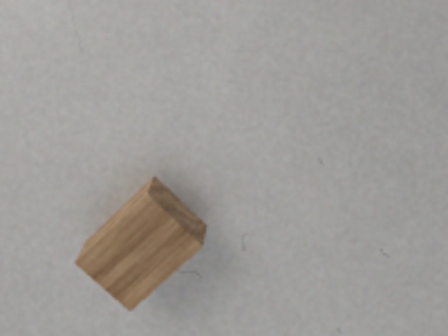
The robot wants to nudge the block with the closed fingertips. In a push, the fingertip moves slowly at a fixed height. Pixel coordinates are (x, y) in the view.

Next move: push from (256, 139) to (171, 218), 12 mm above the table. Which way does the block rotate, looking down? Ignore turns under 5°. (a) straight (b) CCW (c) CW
a
